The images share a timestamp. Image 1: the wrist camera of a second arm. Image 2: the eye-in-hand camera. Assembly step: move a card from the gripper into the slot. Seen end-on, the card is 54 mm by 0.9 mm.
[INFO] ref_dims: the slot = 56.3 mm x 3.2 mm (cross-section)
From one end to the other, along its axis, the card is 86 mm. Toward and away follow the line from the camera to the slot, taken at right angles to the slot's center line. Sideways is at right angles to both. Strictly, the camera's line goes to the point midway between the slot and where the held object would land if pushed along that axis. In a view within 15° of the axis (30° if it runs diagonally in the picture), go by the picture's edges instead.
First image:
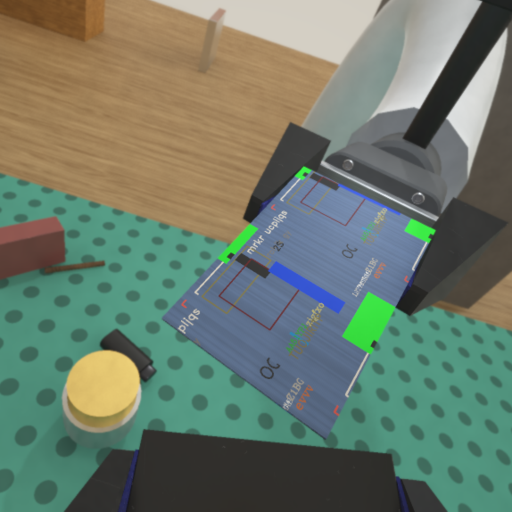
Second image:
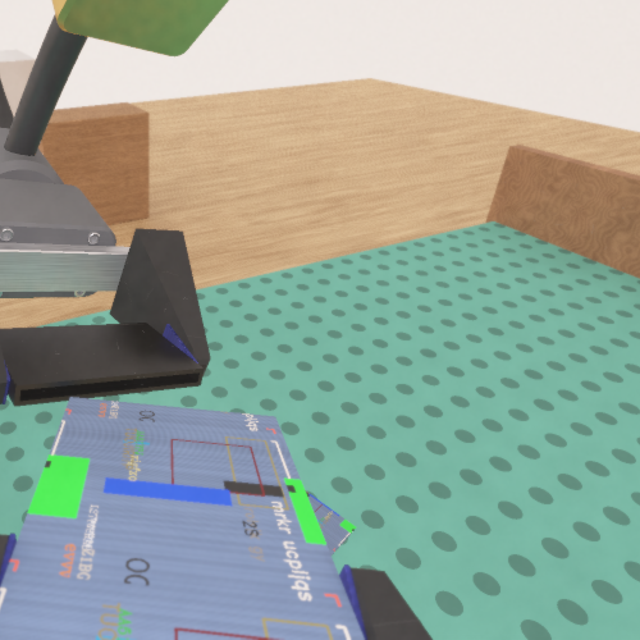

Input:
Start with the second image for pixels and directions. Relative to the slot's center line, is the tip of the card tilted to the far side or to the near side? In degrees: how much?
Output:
far side, 24°

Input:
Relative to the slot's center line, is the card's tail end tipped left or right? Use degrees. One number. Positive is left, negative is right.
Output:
20

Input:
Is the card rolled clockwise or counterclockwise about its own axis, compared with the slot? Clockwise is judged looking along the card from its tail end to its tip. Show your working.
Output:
Across its tip, its midline runs from [75, 398] to [269, 417]
Matched to the slot, that would run from [76, 391] to [268, 423]
So it's rolled about 4° counterclockwise
Answer: counterclockwise
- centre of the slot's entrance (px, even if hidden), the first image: [263, 444]
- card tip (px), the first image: [236, 374]
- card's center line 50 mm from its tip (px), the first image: [322, 256]
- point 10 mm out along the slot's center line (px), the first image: [264, 403]
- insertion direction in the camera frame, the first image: [-0.10, 0.76, -0.64]
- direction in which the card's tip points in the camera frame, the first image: [-0.60, 0.63, -0.49]
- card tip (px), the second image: [171, 407]
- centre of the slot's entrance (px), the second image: [117, 385]
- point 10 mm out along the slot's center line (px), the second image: [133, 403]
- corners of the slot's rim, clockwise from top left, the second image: [20, 390], [199, 372], [197, 382], [19, 401]
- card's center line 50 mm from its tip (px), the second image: [175, 544]
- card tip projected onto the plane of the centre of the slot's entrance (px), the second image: [142, 378]
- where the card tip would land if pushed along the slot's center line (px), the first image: [231, 439]

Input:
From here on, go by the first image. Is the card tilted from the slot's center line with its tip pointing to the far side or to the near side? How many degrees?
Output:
0°
